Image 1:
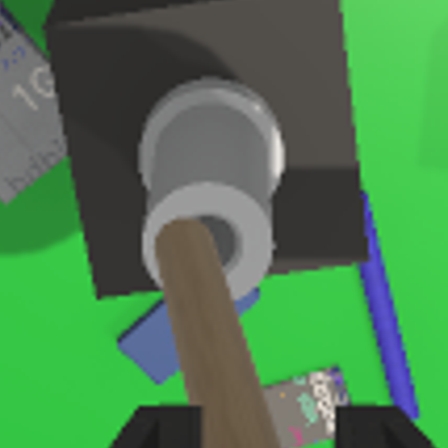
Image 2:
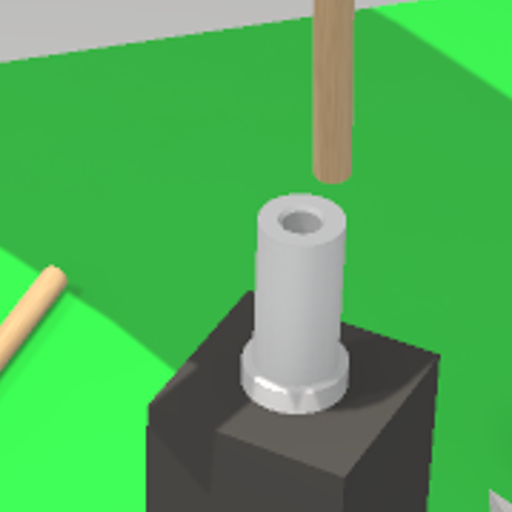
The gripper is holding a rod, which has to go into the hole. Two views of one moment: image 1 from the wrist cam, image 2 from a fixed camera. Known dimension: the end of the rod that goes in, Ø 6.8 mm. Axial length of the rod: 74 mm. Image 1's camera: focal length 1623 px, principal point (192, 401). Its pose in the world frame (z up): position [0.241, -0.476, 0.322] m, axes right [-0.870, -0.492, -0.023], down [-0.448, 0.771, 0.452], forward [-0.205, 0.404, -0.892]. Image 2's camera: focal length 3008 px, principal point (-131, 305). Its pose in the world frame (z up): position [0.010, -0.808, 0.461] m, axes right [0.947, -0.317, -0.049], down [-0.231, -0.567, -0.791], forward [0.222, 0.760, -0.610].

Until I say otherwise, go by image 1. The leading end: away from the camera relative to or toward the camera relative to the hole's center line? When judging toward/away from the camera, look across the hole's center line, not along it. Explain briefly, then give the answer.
Image 1: leading end at (183, 246), hole at (207, 245)
Image 2: leading end at (332, 170), hole at (302, 219)
Let g be the gap along the axis, d the offset away from image 1's camera, and s the offset to the right in image 1
s ≈ -2.8 mm
In image 1 it looks 0.2 mm out along the axis: 0.37 g + 0.93 d + 0.02 s = 0.2
In image 2 it looks 8.8 mm out along the axis: 0.81 g + 0.35 d - 0.47 s = 8.8
Solving: g = 11.0 mm, d = -4.1 mm
Answer: toward

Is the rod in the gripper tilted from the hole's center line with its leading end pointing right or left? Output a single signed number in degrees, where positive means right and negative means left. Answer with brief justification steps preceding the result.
Leading end at (183, 246)
30 mm back along its center line: (212, 350)
If it were straight, that would be at (175, 361)
The difference has a component of 36.5 px right
At about 10.34 px/mm, that's 36.5 / 10.34 = 3.5 mm
Its rear end leans asin(3.5 / 30) = 7° that way, so its leading end points left
Answer: -7

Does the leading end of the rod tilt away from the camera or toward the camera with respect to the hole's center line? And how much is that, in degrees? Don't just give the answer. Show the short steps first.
If it were straight, the rod would be seen about 22° from end-on
It's seen about 20° from end-on
Its rear end leans 22 - 20 = 2° toward the camera, so its leading end points away from the camera
Answer: away, 2°

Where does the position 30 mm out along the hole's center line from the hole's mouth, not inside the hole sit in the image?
(203, 352)

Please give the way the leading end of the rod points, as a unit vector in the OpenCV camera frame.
[-0.10, -0.42, 0.90]

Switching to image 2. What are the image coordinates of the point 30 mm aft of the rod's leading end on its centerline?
(333, 39)

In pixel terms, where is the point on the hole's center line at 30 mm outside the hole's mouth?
(308, 79)

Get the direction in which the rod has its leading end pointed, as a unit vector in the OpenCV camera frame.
[0.10, 0.71, 0.69]

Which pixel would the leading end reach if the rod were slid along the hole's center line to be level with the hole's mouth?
(329, 221)

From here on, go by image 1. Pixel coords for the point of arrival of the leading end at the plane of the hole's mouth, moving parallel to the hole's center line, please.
(186, 212)

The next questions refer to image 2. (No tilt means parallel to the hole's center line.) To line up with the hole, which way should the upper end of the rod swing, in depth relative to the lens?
Away from the lens

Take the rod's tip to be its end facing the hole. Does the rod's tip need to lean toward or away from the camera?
It needs to lean toward the camera.
